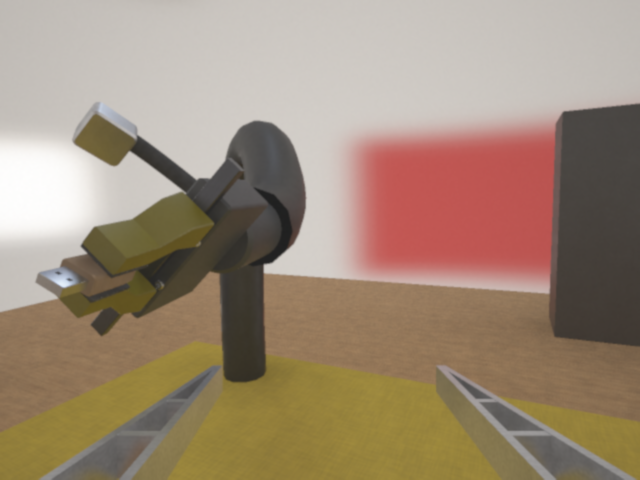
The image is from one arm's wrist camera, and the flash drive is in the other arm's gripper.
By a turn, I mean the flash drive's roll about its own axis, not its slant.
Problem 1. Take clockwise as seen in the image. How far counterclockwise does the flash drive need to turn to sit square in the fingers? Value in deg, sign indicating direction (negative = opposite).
-17.1
